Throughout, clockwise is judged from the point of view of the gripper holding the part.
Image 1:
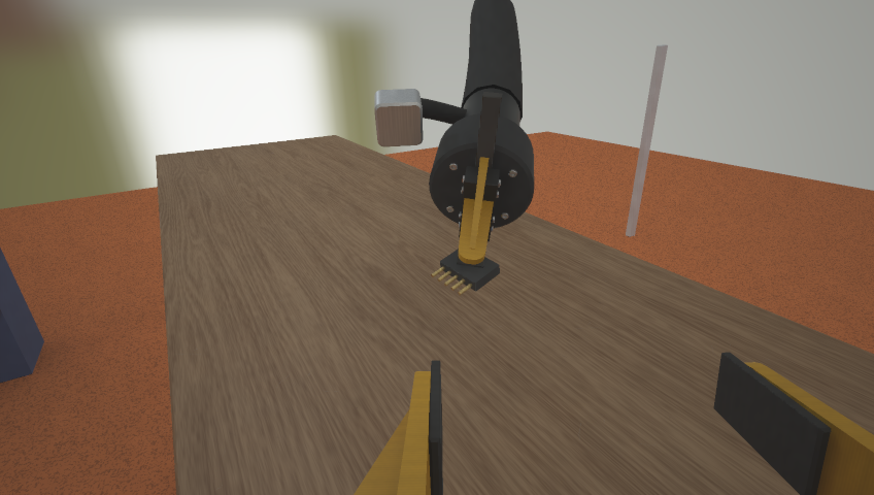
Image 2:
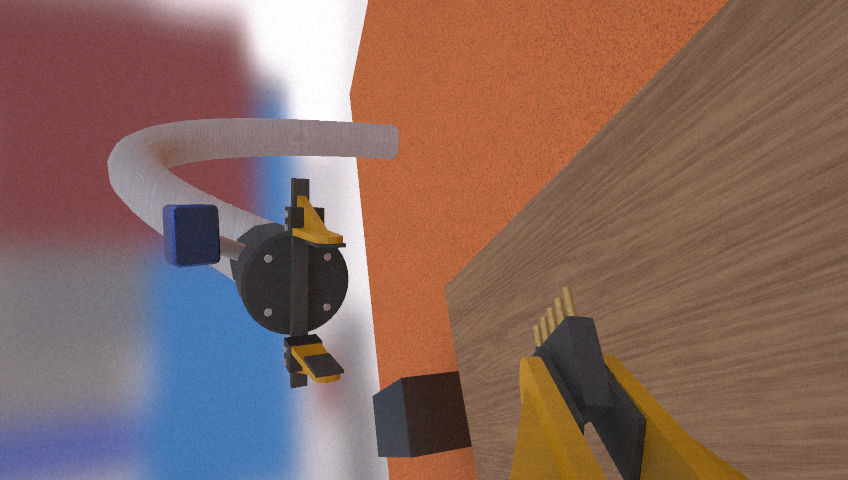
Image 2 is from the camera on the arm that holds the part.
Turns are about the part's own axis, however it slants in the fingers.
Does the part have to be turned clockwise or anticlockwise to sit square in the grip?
anticlockwise
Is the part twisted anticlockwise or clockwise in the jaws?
clockwise
